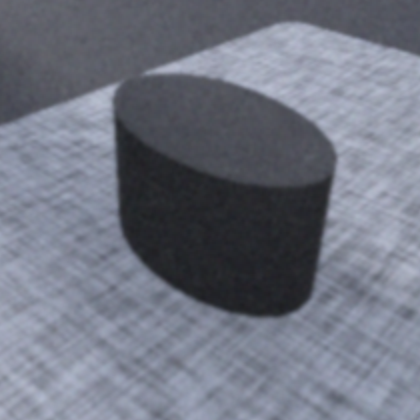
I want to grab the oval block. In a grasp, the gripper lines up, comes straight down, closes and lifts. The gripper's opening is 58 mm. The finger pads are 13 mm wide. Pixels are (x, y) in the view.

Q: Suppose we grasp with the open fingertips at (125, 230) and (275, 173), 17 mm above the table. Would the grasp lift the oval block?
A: Yes
